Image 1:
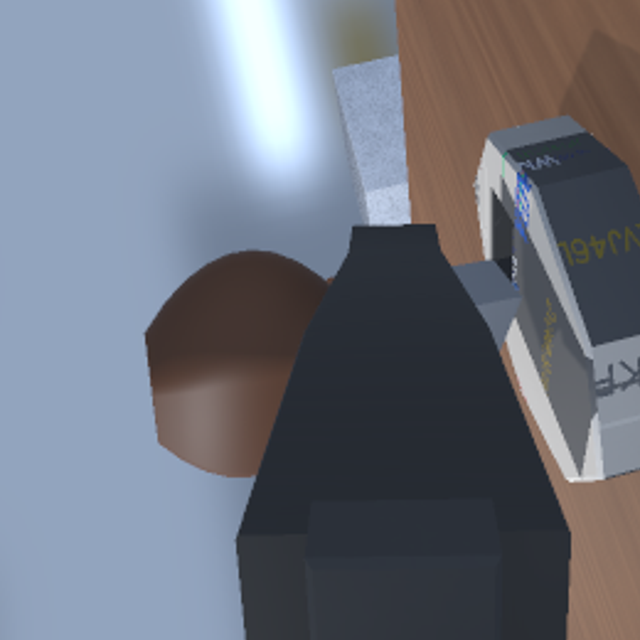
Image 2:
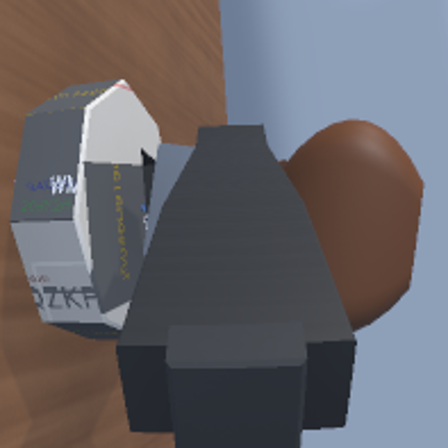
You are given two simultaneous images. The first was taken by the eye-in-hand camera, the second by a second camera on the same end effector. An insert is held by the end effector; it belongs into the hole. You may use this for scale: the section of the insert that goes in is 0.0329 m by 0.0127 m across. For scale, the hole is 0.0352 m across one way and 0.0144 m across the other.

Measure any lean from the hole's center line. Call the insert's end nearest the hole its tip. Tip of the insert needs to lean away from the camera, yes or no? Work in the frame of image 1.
No

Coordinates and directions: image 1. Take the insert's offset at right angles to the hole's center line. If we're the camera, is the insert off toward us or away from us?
toward us

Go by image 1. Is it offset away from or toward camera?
Toward

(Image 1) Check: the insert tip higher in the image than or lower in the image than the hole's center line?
lower

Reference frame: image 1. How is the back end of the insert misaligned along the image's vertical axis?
Tilted up

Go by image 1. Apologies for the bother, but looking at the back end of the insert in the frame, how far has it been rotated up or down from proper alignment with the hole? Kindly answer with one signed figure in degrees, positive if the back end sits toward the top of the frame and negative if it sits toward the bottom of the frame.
+2°

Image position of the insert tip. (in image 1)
(493, 317)

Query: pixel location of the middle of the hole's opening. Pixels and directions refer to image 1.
(501, 249)

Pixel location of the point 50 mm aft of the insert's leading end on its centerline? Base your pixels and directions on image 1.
(270, 364)

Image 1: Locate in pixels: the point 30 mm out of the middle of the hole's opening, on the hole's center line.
(376, 279)

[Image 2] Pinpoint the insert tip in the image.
(159, 199)

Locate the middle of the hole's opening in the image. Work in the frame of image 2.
(154, 206)

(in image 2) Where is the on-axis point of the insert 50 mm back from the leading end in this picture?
(330, 225)

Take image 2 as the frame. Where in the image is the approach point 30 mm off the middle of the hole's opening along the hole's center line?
(247, 198)

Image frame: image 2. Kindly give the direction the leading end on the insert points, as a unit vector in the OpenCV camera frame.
[-0.93, -0.07, 0.35]

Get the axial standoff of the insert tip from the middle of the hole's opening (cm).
0.71 cm

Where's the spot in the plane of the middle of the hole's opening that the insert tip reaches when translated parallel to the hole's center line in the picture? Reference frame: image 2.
(136, 201)

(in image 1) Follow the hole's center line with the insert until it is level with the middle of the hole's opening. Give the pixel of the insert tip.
(524, 310)

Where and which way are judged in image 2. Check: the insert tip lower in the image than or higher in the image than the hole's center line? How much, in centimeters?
higher, 0.19 cm

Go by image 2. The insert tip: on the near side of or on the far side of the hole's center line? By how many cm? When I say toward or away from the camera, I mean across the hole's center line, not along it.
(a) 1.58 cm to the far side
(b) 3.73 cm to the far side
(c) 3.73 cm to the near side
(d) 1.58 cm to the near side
d

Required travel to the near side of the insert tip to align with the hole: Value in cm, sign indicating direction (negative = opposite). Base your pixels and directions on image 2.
-1.58

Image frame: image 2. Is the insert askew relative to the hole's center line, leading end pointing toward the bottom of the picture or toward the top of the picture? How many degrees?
up, 13°
